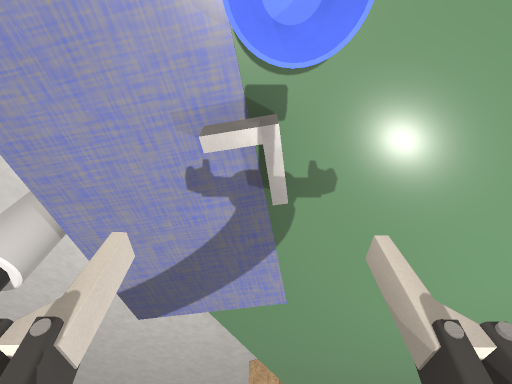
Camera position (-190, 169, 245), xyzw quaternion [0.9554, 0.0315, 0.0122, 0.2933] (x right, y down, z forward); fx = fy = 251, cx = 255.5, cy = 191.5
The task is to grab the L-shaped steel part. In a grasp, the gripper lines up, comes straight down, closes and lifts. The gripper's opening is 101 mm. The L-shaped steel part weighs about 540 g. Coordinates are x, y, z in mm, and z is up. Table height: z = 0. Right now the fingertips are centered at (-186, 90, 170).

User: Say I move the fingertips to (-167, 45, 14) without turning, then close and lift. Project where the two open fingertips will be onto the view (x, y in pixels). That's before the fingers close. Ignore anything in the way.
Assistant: (219, 165) and (316, 167)

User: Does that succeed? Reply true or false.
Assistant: true

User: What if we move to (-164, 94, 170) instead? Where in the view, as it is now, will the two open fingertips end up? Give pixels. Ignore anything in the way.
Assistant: (182, 240) and (422, 243)

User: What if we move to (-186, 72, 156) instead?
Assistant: (149, 249) and (347, 251)

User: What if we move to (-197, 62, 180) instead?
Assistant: (110, 305) and (335, 306)

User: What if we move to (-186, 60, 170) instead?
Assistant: (144, 289) and (349, 290)

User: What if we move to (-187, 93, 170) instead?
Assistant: (127, 239) and (370, 242)

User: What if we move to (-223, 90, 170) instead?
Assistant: (39, 241) and (283, 243)

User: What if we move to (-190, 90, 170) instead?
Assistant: (120, 244) and (359, 247)

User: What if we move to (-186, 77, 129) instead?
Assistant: (163, 209) and (336, 211)
